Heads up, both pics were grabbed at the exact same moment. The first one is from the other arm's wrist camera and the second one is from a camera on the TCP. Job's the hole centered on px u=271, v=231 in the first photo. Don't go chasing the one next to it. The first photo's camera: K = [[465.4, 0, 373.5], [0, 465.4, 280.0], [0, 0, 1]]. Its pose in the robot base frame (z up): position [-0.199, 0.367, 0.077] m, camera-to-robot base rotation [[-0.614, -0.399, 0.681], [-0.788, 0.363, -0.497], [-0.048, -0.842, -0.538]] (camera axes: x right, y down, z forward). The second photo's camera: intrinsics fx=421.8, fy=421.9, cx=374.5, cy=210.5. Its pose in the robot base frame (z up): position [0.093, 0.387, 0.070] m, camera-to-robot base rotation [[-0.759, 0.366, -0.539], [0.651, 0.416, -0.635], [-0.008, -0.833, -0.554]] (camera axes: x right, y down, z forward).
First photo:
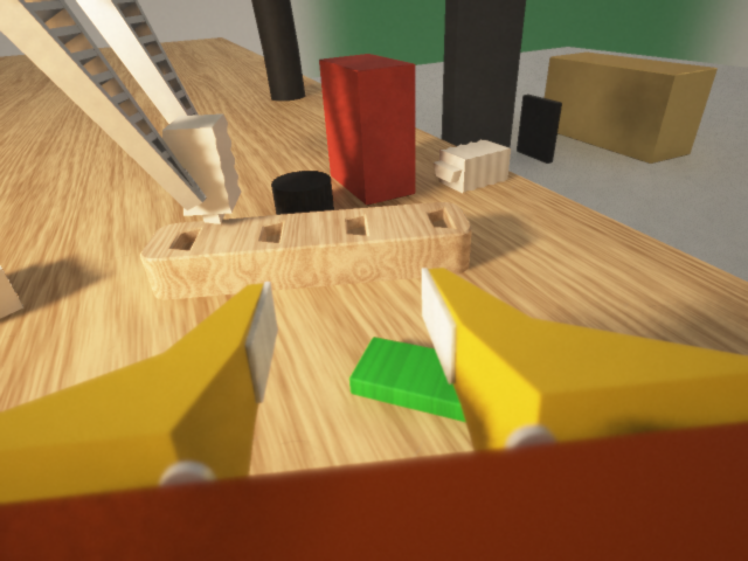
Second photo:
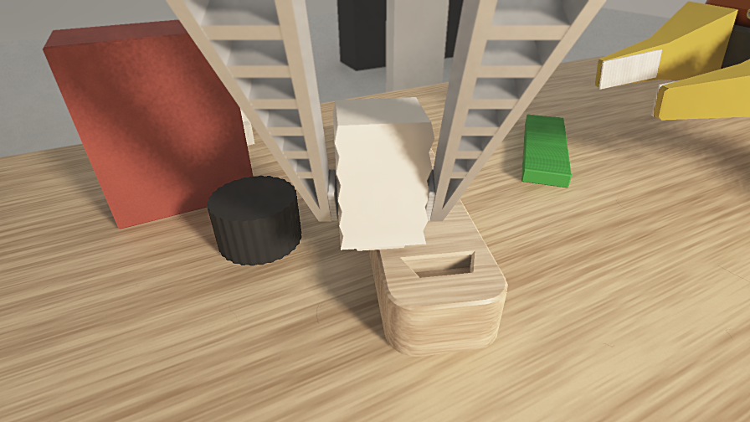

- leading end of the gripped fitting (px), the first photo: (216, 215)
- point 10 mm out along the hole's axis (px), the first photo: (268, 212)
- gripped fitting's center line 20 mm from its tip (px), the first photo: (207, 176)
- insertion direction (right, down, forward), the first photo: [0.05, 0.84, 0.54]
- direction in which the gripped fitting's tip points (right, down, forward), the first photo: [0.03, 0.84, 0.54]
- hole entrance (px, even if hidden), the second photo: (415, 199)
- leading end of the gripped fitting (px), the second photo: (379, 241)
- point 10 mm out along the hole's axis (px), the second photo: (416, 177)
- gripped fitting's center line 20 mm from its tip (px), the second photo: (379, 189)
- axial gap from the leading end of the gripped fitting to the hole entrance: 2.5 mm
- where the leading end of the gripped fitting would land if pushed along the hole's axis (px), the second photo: (379, 247)
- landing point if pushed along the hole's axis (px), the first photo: (217, 219)

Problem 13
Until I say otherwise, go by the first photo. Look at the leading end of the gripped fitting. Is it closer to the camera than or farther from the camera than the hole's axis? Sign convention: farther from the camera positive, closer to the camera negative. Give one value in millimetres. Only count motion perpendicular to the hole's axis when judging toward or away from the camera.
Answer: 24.8

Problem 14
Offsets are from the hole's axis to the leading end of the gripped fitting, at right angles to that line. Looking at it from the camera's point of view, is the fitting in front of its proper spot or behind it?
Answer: behind

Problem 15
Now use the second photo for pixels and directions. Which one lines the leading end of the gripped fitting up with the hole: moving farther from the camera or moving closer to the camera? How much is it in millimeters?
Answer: 31.7 mm farther

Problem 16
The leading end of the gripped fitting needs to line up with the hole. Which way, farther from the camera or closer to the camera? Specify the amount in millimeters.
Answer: 31.7 mm farther

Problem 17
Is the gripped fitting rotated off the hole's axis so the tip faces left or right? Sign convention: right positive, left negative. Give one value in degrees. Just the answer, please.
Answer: 0
